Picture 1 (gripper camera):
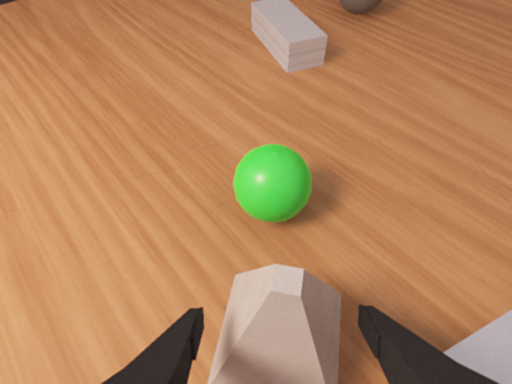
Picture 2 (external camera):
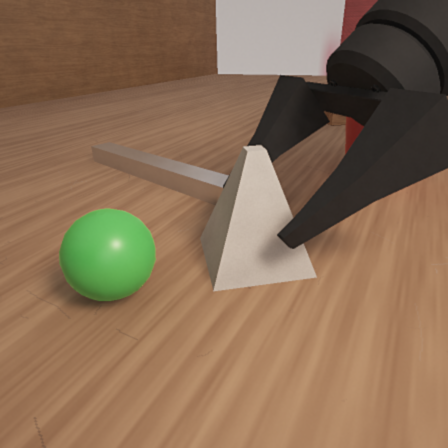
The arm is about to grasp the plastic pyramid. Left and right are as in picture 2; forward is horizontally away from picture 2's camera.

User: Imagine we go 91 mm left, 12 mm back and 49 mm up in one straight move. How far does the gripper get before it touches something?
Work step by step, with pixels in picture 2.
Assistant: Path of the gripper's tip: (251, 214) to (69, 139)
Height above the table: 29 mm to 78 mm
Nothing is in the way.
Answer: All the way
